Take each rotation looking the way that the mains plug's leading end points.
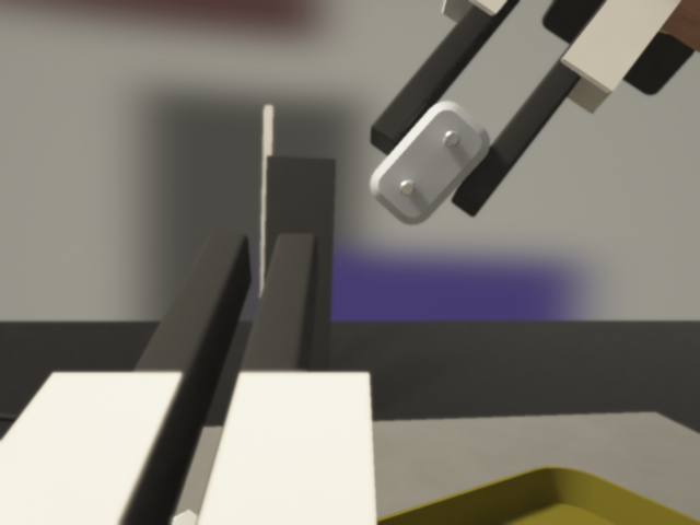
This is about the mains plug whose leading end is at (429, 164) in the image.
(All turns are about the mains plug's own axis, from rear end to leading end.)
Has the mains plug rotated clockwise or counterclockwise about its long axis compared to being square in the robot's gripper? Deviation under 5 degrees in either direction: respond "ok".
Counterclockwise
